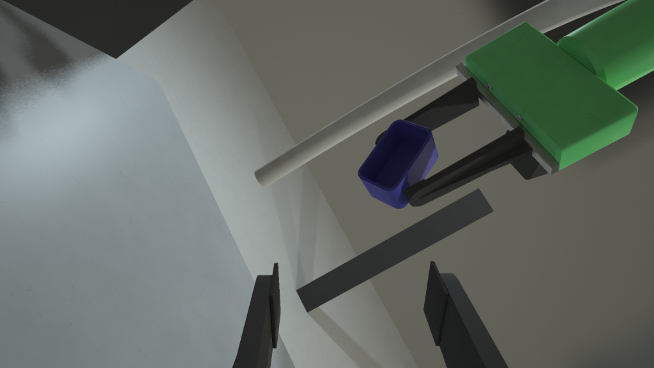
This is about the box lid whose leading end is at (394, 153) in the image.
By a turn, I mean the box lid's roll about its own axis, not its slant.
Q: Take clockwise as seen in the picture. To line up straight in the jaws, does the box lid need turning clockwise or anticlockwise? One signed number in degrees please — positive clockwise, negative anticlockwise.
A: 31

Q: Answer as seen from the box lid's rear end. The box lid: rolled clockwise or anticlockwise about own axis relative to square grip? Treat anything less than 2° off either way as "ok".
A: clockwise

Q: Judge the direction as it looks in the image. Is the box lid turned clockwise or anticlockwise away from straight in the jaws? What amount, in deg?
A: 31° anticlockwise

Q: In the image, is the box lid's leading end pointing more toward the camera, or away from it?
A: toward
